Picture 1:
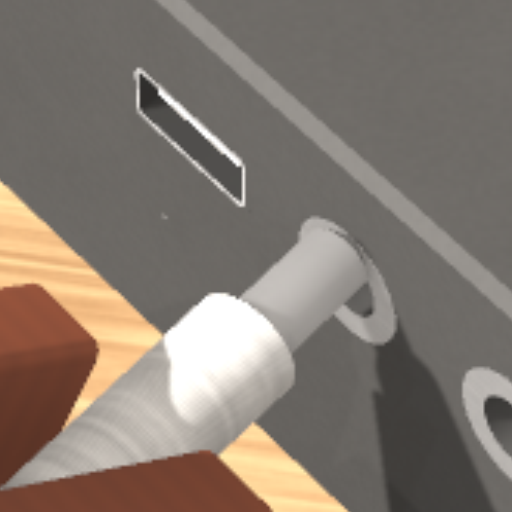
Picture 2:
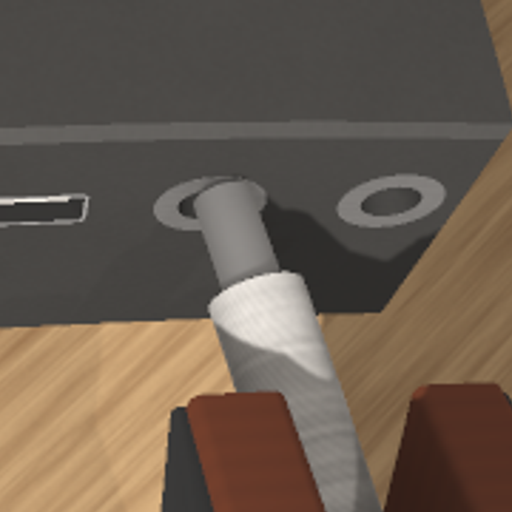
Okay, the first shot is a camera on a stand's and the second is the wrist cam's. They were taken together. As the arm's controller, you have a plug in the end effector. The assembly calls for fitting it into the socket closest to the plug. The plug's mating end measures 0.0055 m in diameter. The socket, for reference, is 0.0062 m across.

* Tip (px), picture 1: (344, 251)
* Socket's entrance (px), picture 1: (347, 280)
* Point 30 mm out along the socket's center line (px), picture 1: (26, 492)
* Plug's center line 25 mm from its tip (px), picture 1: (119, 463)
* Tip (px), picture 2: (219, 189)
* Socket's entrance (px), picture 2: (210, 204)
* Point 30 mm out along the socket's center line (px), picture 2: (251, 510)
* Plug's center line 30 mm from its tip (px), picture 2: (322, 494)
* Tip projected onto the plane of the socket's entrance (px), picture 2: (218, 184)
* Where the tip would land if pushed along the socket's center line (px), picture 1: (349, 248)

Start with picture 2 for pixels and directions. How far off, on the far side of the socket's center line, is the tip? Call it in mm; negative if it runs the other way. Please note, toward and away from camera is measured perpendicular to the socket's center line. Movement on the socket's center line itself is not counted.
-3.8

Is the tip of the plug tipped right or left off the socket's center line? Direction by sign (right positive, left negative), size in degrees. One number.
-10

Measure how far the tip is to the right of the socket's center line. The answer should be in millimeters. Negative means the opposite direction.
1.0

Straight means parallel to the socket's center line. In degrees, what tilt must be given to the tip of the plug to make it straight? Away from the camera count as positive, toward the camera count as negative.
+3°

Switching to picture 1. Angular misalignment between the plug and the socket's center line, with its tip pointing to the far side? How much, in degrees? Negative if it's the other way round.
5
